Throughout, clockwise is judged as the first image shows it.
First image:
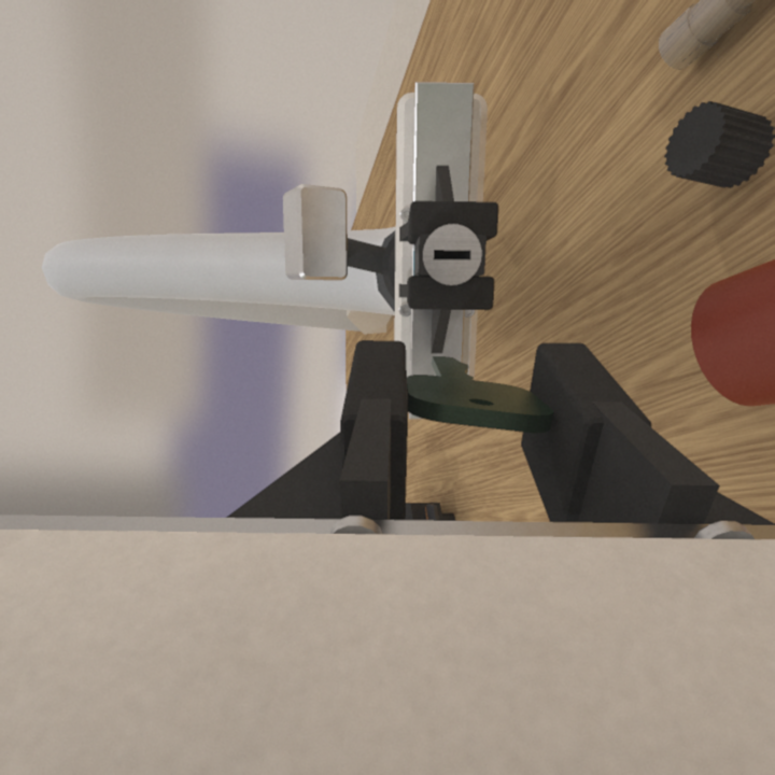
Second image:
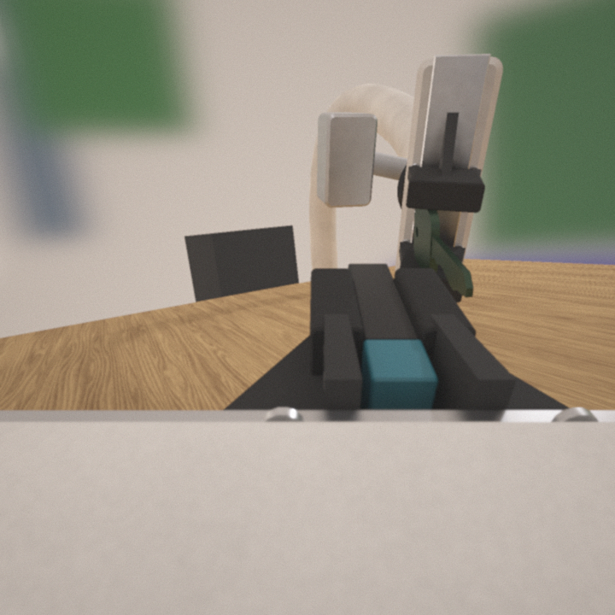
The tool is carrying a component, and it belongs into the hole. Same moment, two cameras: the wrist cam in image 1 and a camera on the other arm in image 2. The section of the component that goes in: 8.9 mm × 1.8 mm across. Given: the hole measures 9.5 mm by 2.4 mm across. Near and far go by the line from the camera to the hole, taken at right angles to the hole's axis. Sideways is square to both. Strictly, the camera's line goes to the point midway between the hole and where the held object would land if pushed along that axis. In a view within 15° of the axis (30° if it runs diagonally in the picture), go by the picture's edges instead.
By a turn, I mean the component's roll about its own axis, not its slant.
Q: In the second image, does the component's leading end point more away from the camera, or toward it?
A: toward
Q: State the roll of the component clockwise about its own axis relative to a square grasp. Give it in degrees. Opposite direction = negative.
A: 6
